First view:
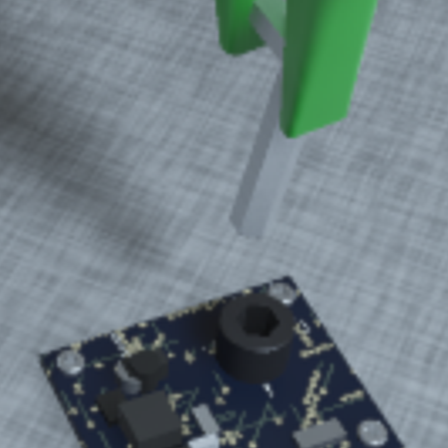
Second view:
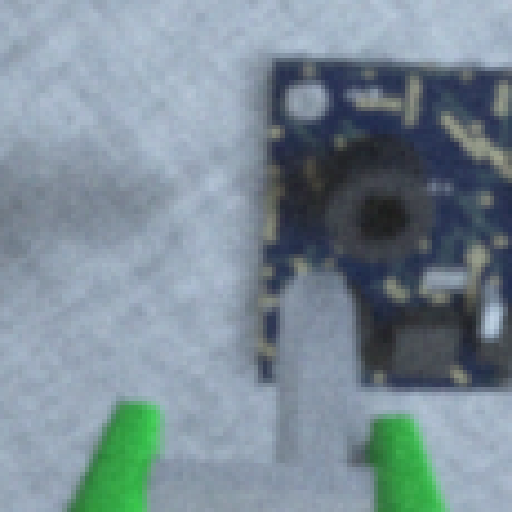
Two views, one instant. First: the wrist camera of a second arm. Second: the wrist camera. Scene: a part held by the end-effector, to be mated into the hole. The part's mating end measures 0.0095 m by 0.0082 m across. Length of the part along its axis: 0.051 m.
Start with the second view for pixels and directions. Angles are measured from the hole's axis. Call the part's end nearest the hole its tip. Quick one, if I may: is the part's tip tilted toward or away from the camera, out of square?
Away
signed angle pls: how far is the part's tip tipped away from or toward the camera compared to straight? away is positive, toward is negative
+8.7°
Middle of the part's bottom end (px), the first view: [249, 225]
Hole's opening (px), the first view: [257, 320]
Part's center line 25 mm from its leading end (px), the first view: [279, 139]
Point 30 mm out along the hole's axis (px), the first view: [274, 231]
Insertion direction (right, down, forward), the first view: [0.04, 0.66, 0.75]
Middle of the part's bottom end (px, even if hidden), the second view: [316, 297]
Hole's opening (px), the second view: [380, 218]
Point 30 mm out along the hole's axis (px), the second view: [393, 341]
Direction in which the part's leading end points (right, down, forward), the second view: [0.02, -0.24, 0.97]
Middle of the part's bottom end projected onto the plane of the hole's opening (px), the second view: [316, 213]
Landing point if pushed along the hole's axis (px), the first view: [239, 288]
